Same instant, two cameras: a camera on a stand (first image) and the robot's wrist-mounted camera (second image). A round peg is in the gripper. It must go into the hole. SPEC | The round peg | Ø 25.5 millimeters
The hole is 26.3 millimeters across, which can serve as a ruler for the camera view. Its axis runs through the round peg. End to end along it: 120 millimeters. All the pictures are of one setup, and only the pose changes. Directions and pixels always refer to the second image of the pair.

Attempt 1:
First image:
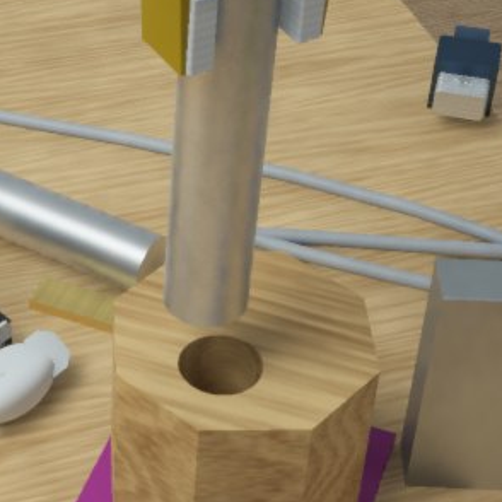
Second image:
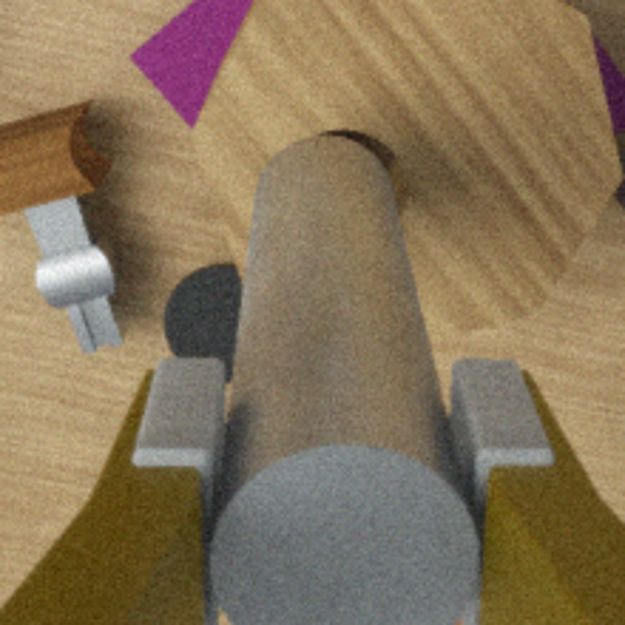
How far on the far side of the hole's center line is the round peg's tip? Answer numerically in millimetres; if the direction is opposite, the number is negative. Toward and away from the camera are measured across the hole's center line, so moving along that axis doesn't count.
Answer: -5.3

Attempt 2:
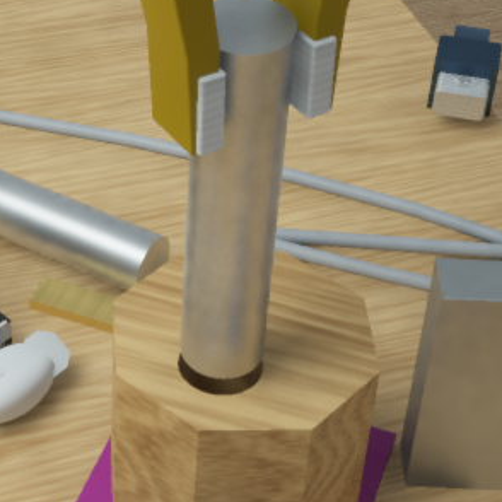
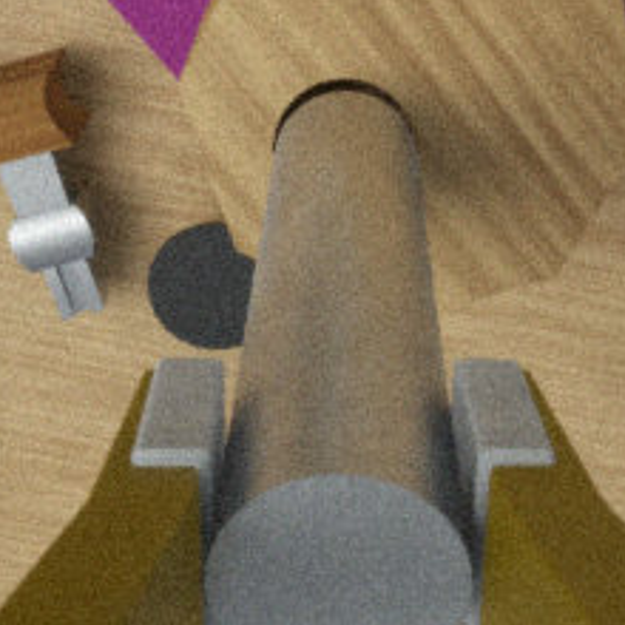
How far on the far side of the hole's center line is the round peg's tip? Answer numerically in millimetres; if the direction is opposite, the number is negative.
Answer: -0.1

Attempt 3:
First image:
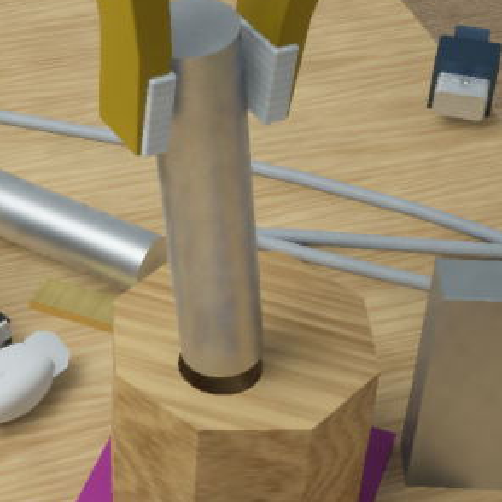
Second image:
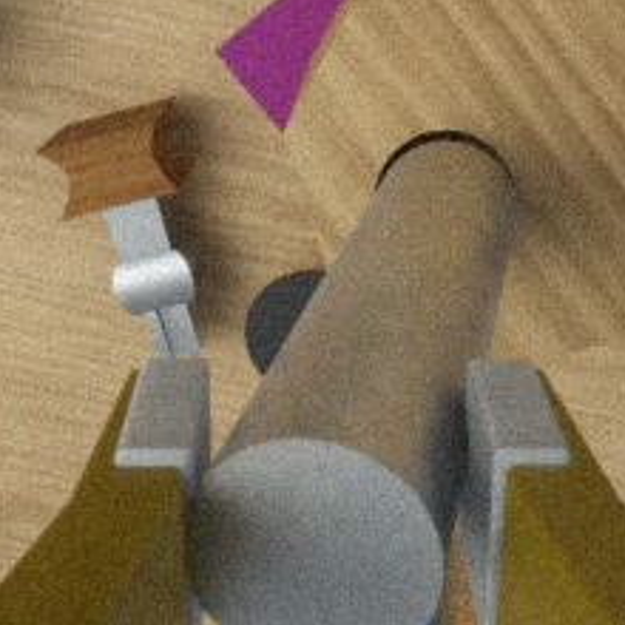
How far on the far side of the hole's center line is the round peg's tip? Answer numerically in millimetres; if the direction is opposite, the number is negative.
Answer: -0.2

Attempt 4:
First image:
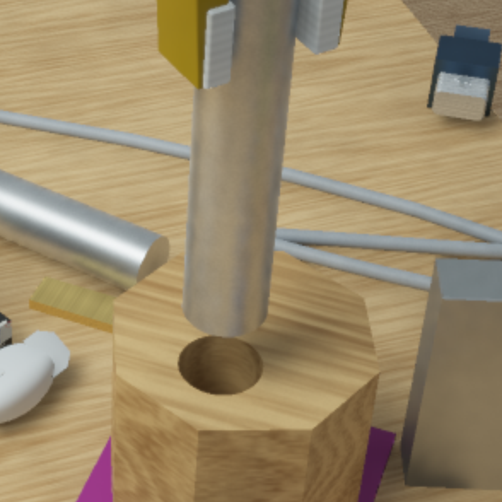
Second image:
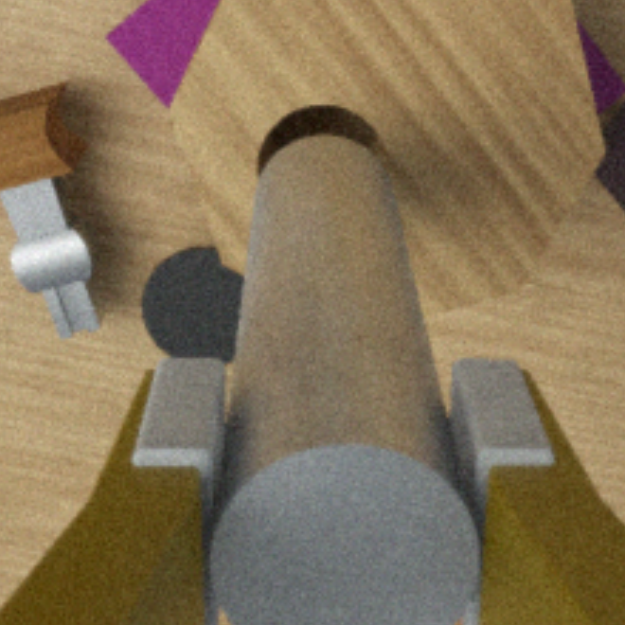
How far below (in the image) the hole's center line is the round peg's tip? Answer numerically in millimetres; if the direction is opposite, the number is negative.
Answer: 0.0
